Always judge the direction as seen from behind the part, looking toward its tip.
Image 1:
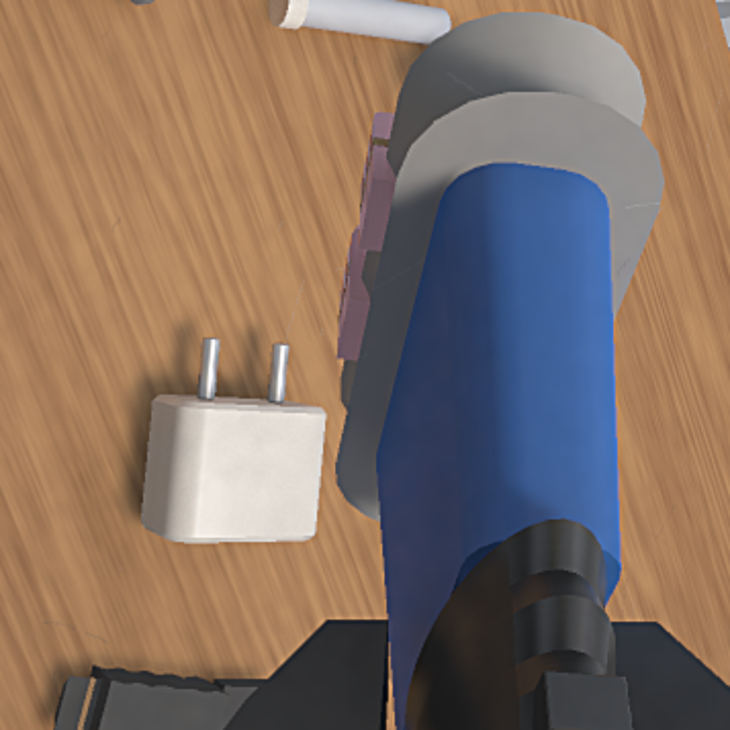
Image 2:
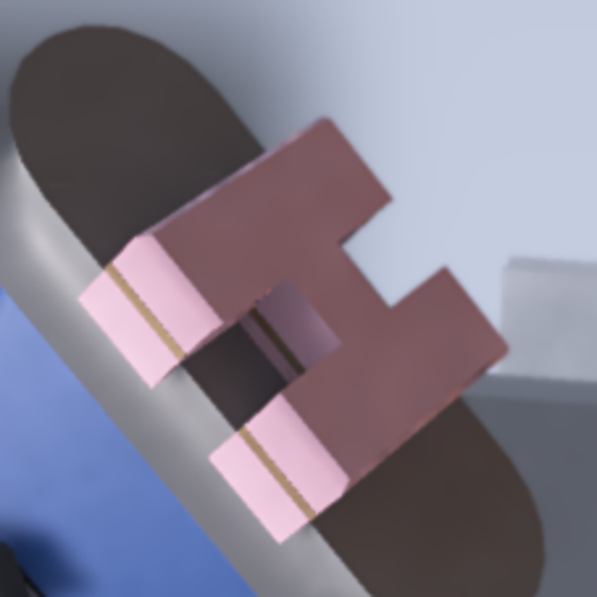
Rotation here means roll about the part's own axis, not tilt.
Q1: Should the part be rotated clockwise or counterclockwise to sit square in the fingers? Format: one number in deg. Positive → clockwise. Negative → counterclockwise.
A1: -11

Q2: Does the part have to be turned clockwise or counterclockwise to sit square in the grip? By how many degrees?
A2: counterclockwise, 11°
